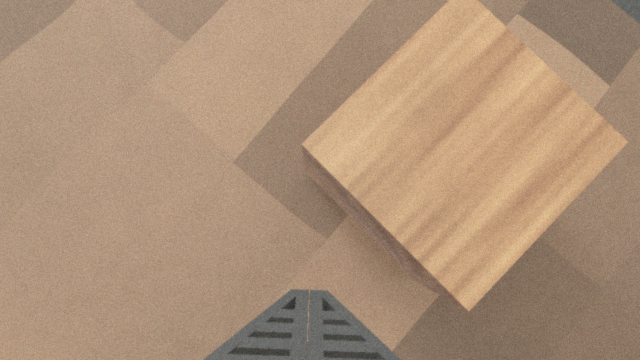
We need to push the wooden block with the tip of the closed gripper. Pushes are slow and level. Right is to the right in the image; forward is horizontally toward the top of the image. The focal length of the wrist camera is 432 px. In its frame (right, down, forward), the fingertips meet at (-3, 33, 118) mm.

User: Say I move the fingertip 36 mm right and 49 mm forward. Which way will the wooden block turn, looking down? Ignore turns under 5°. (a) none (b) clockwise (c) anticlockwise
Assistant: b

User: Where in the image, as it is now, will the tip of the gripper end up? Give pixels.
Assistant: (433, 122)

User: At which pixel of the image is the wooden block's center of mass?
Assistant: (433, 159)

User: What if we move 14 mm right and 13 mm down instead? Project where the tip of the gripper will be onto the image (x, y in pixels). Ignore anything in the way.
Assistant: (356, 291)
